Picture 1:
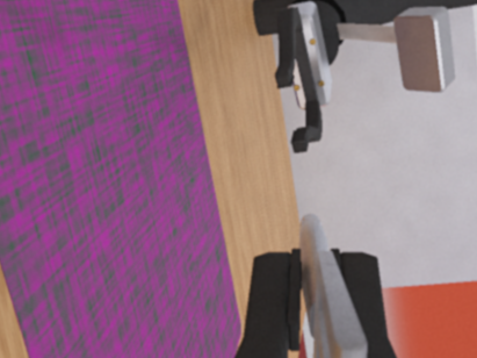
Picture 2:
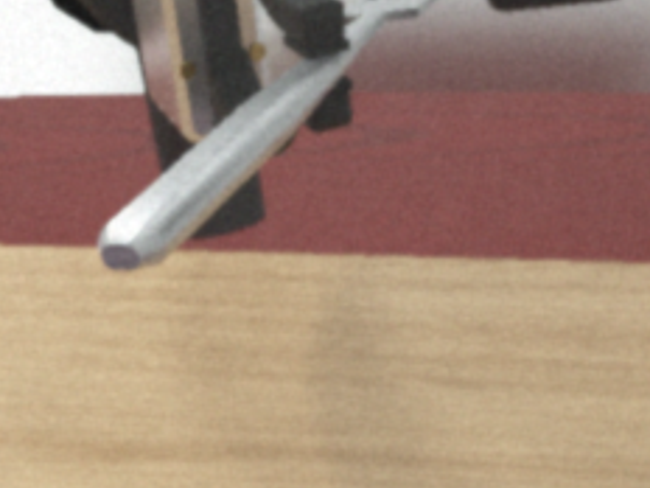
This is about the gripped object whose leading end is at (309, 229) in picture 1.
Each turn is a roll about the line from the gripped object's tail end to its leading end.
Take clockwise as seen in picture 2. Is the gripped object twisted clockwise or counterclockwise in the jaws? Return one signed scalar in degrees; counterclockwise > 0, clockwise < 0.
2.8
